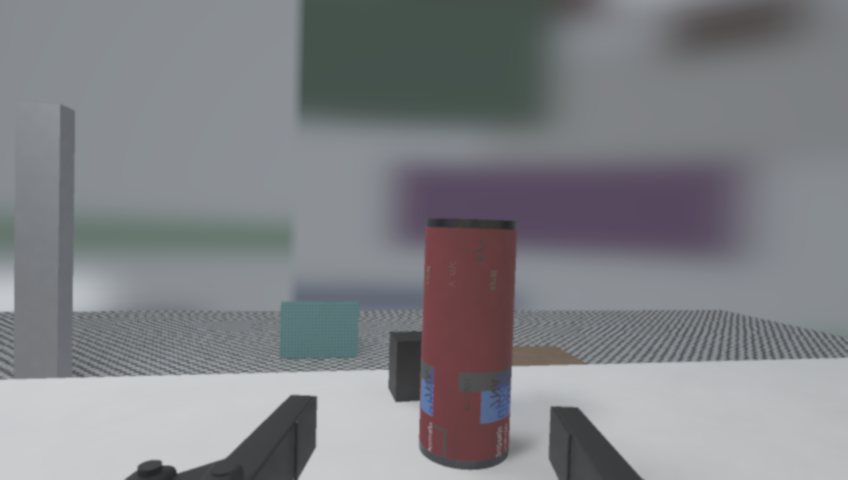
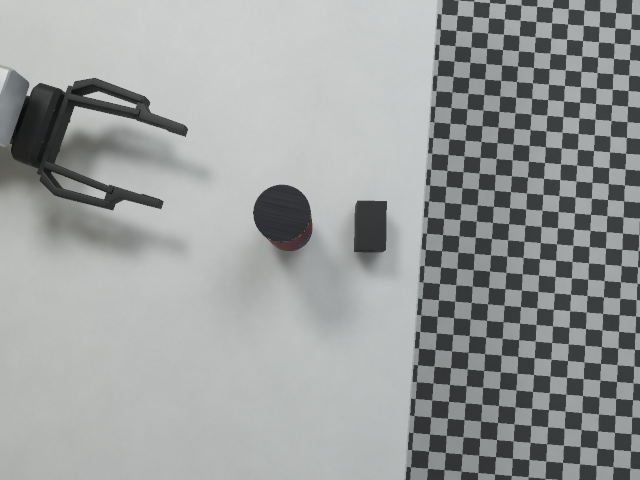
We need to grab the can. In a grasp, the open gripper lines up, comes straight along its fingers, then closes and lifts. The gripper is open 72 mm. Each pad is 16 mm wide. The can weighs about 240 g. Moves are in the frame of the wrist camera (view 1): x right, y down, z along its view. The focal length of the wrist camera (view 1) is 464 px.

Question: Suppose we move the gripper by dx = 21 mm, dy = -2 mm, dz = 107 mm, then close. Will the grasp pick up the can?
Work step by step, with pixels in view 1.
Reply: Open fingertips: (401, 340) and (535, 345)
Their height above the table: 67 mm
Way in: clear.
The fingers overlap it by 5 mm from their tips.
They meet a corner or a slope.
That's too steep for friction to hold.
Answer: No

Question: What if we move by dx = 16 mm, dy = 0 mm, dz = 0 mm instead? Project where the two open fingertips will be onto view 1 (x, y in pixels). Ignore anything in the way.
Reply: (367, 421) and (600, 432)

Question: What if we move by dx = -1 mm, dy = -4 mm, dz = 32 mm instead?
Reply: (332, 379) and (522, 387)

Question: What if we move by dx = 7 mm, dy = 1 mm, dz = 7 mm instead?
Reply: (344, 415) and (565, 425)
